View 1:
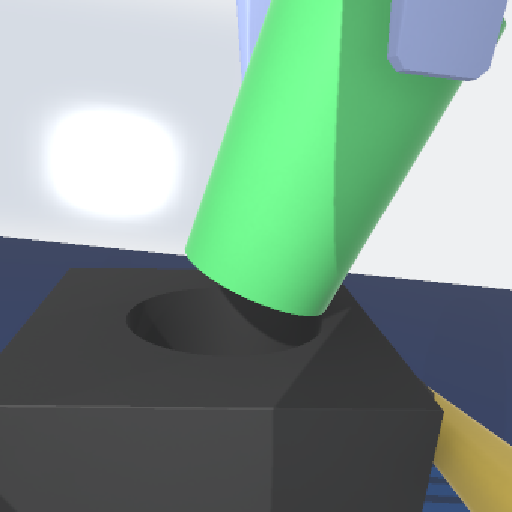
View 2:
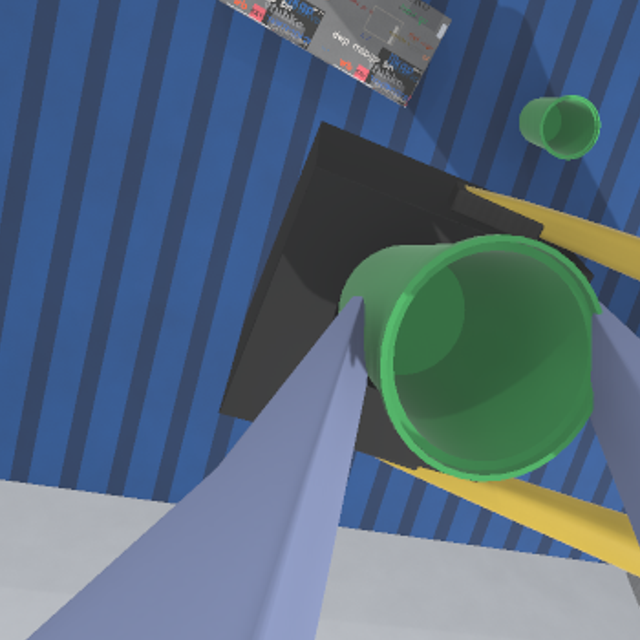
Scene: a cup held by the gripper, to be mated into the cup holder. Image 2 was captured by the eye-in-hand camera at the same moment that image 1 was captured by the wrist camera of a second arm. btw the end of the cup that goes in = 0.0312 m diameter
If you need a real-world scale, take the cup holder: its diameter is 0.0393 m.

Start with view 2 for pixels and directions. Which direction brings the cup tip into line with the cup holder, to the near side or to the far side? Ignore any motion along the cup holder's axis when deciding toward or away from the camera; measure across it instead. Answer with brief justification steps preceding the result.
View 2: leading end at [405, 311], cup holder at [412, 328]
View 1: leading end at [255, 276], cup holder at [224, 316]
Let g be the gap along the axis, d the offset away from view 2's camera, and s the offset to the right in view 2
s ≈ -0.9 mm
In view 2 it looks -4.1 mm out along the axis: 0.49 g + 0.87 d + 0.01 s = -4.1
In view 1 it looks 8.3 mm out along the axis: 0.94 g - 0.2 d - 0.27 s = 8.3
Solving: g = 6.8 mm, d = -8.5 mm
Answer: Far side
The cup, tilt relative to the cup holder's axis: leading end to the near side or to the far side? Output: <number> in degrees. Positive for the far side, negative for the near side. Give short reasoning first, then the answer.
Leading end at [405, 311]
50 mm back along its center line: [491, 354]
If it were straight, that would be at [434, 452]
The difference has a component of 69.6 px to the near side
At about 5.11 px/mm, that's 69.6 / 5.11 = 13.6 mm
Its rear end leans asin(13.6 / 50) = 16° that way, so its leading end points to the far side
Answer: 16
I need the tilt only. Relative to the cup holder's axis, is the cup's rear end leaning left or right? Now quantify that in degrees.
14° right
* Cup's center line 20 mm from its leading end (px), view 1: [299, 182]
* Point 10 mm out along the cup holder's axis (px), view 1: [225, 267]
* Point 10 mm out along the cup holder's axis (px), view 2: [417, 348]
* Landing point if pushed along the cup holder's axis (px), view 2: [402, 299]
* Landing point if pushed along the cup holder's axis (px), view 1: [254, 307]
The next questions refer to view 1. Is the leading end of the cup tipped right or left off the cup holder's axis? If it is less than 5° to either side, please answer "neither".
Left
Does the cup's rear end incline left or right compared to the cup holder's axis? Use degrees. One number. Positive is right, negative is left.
21
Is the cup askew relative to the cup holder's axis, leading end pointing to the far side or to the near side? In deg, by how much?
1° to the far side
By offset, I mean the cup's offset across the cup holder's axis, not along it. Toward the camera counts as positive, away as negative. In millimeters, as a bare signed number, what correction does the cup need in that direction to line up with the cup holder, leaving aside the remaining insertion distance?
6.0
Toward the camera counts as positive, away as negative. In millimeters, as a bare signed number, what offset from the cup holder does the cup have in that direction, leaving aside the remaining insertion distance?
-6.0
